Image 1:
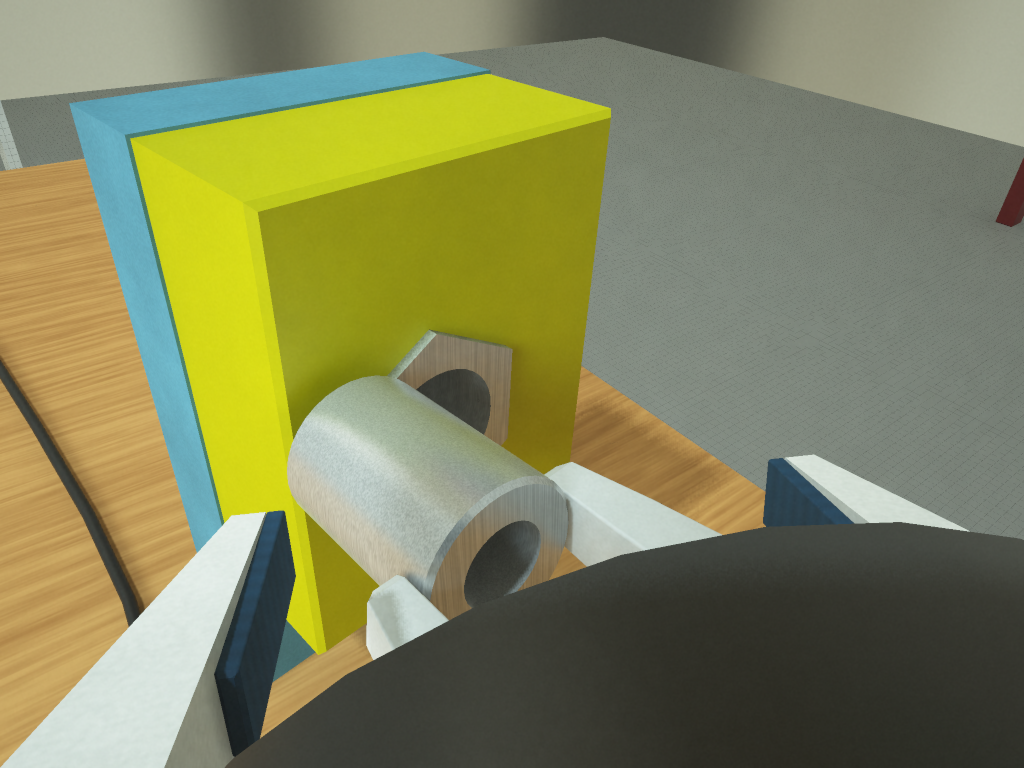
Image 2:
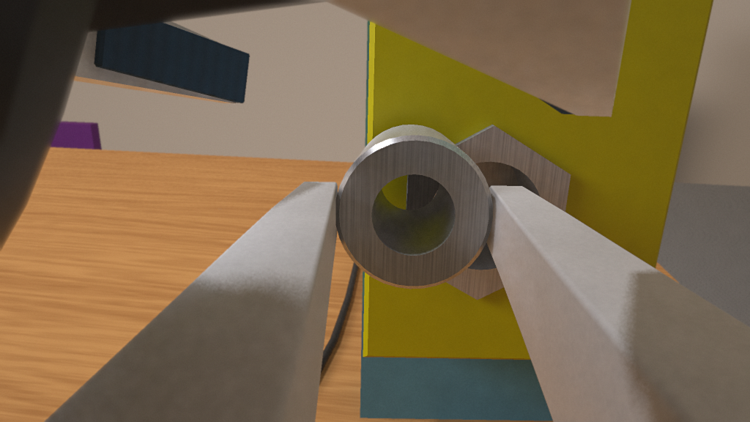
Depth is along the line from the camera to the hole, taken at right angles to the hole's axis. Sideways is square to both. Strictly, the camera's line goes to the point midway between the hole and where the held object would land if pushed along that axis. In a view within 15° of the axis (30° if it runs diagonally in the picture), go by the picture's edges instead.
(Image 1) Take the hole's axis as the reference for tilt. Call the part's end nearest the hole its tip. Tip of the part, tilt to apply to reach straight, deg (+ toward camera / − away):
6°
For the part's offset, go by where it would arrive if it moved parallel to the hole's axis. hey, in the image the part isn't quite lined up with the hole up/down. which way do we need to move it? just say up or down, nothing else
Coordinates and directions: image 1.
up
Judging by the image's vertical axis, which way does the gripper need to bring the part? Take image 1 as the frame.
Up
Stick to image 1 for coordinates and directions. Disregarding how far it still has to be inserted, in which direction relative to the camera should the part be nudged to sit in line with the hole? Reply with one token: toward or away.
away
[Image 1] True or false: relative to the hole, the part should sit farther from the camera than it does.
True
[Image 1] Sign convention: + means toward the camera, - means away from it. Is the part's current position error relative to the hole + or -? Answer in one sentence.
The error is +.
